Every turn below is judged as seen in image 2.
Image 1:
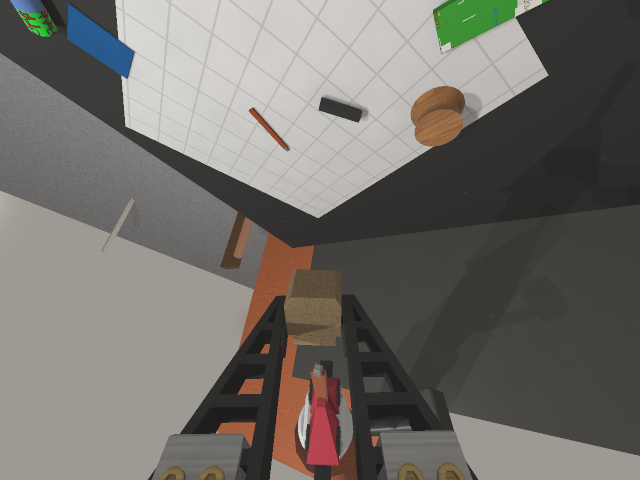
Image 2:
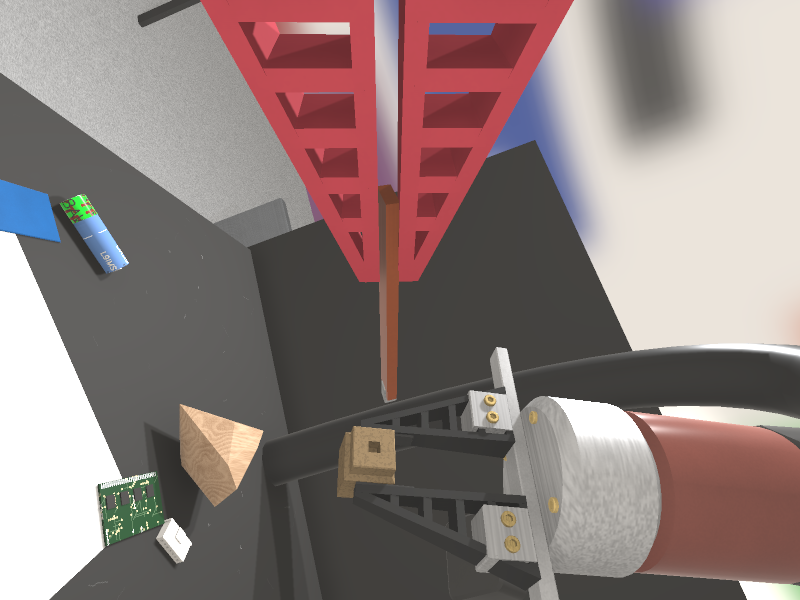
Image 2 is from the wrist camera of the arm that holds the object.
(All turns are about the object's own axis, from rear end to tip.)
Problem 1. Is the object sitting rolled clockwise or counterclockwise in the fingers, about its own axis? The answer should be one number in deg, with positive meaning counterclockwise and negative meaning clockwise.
14
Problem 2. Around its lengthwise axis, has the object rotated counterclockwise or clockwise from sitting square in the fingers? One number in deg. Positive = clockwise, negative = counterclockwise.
-14
